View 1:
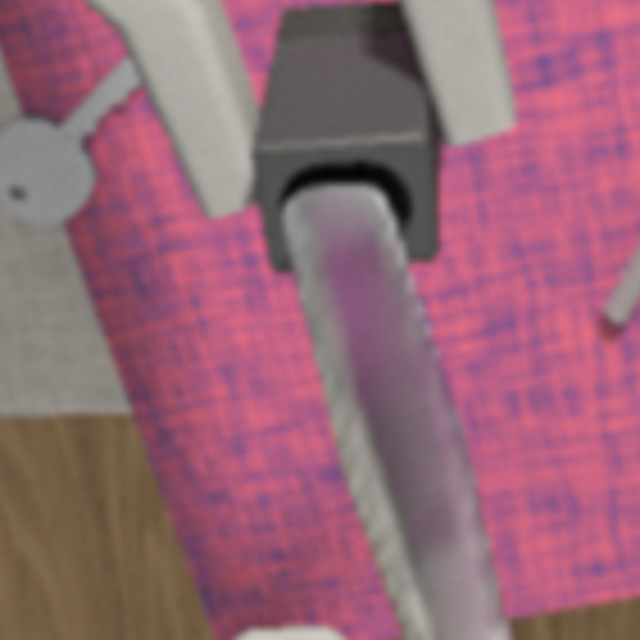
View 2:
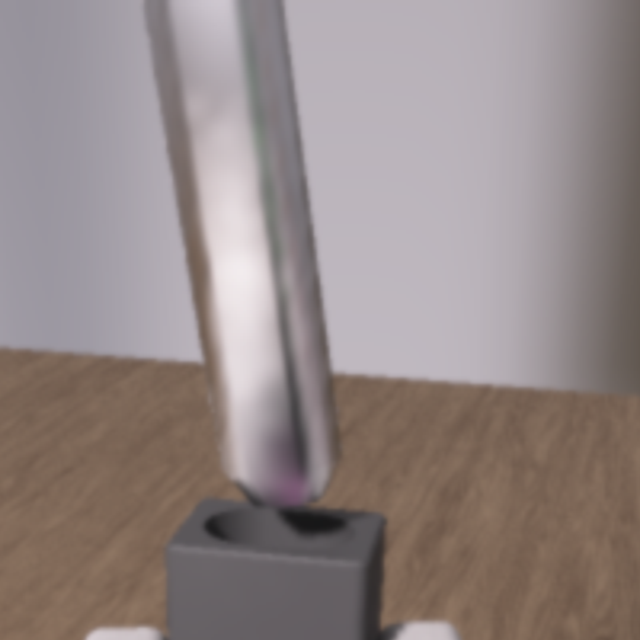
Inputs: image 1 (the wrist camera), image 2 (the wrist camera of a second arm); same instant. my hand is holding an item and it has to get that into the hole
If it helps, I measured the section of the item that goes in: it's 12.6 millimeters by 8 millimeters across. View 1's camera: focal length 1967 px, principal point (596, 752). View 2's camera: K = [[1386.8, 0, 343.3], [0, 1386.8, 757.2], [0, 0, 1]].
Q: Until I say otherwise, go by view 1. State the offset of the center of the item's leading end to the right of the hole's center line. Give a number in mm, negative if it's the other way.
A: -1.7
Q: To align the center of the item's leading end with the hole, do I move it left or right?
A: right
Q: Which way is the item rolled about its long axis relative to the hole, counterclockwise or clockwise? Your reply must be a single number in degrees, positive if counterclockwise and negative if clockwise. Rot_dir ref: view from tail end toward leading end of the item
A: -3
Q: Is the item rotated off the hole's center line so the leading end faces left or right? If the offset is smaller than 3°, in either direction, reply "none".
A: left
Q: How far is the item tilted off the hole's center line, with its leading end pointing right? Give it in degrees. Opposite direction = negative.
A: -10
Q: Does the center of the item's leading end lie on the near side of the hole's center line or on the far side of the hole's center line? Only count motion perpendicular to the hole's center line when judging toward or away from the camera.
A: near side
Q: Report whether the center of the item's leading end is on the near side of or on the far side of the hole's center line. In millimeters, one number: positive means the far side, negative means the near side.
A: -1.6
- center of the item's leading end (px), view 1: (332, 205)
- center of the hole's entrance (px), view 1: (346, 207)
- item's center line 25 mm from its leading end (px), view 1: (359, 299)
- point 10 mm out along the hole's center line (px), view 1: (342, 242)
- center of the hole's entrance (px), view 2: (279, 528)
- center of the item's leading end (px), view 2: (287, 499)
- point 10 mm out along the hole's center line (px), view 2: (281, 434)
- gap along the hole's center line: 3.9 mm
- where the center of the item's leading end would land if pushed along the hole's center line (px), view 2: (287, 535)
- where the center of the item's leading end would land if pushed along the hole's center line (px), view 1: (334, 192)
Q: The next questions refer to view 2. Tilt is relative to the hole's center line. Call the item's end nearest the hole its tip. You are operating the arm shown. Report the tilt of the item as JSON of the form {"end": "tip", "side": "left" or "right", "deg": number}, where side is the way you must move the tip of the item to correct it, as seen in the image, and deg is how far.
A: {"end": "tip", "side": "left", "deg": 9}
